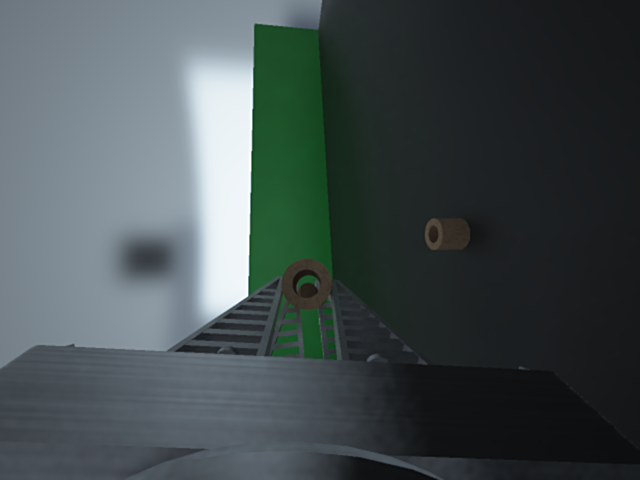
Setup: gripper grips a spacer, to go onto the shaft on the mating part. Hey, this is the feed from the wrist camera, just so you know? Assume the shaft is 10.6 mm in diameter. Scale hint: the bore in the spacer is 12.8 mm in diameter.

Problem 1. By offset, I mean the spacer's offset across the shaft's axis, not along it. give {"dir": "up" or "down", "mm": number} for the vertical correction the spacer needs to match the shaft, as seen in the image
{"dir": "down", "mm": 2.5}

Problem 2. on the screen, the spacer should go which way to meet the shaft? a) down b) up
a

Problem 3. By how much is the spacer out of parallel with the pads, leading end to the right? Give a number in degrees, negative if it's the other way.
+3

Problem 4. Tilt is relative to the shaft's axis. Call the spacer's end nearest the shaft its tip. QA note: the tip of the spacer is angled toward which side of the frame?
Right

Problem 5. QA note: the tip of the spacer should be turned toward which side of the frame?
Left

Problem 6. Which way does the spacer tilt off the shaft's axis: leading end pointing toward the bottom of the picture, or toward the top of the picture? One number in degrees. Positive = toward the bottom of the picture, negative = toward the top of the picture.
+1

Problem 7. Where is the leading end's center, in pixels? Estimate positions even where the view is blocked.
(308, 287)

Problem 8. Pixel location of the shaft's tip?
(308, 292)

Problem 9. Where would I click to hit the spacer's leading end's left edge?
(286, 287)

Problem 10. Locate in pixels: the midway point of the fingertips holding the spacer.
(307, 281)

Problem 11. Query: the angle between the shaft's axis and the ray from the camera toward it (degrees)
4 degrees

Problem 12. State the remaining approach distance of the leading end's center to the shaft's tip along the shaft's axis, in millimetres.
Unclear from nearly end-on: probably 0 to 10 mm. A look from the side would help.

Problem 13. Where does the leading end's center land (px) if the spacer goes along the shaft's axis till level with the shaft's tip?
(308, 287)

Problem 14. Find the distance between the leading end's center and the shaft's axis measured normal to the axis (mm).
2.5 mm
